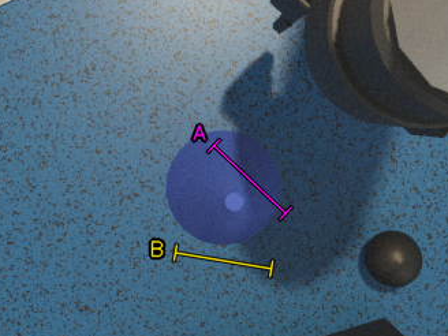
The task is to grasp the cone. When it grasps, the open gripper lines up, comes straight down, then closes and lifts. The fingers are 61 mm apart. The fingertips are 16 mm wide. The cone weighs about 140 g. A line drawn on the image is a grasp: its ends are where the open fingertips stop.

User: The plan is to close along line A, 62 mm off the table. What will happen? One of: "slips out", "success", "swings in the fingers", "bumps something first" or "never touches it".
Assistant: slips out
